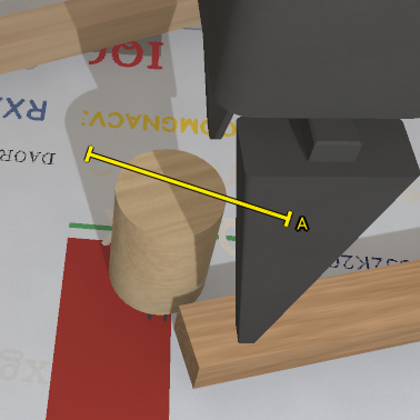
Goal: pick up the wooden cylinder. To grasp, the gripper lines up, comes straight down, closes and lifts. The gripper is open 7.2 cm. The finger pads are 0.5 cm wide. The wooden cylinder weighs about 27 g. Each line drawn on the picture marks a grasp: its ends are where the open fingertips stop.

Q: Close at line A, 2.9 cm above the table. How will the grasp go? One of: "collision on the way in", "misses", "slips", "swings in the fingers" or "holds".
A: slips
